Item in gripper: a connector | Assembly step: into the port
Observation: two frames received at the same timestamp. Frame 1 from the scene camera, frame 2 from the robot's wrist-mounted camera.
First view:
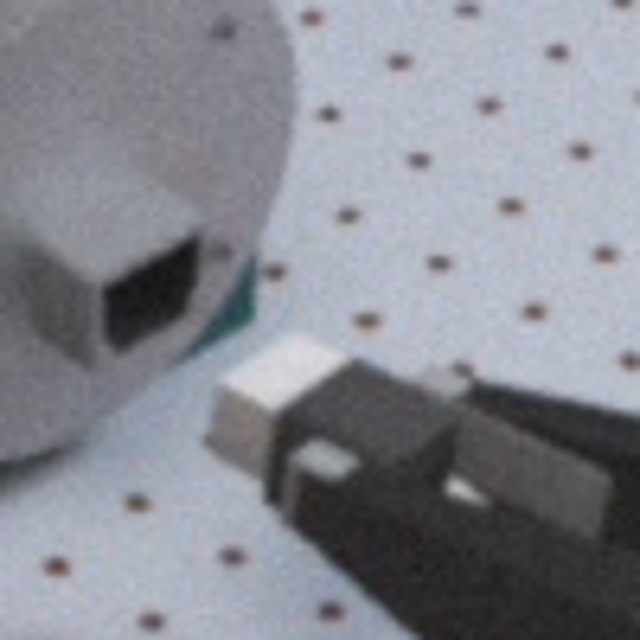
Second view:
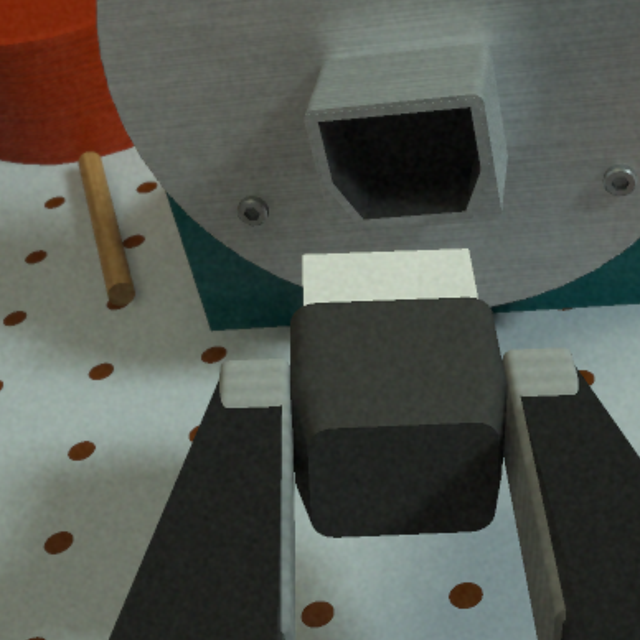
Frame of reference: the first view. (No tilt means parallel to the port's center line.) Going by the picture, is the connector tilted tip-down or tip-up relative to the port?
tip-down
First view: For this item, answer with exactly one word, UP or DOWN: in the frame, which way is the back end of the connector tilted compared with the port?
UP
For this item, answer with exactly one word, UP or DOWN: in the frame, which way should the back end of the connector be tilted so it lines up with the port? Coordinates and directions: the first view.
DOWN
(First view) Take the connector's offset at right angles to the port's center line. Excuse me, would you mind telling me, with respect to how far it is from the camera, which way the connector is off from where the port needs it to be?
Too far from the camera
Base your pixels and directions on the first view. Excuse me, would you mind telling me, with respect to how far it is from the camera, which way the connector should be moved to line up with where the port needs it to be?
Nearer the camera
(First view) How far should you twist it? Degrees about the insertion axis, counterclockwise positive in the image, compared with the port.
+10.3
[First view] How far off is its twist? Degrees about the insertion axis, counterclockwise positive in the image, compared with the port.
-10.3
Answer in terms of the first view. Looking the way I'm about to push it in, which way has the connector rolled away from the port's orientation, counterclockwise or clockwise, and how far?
Clockwise, 10.3°.
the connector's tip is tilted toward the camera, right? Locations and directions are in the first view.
yes
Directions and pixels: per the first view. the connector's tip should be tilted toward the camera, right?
no
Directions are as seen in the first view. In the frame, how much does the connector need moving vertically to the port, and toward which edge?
3.3 mm, toward the top edge
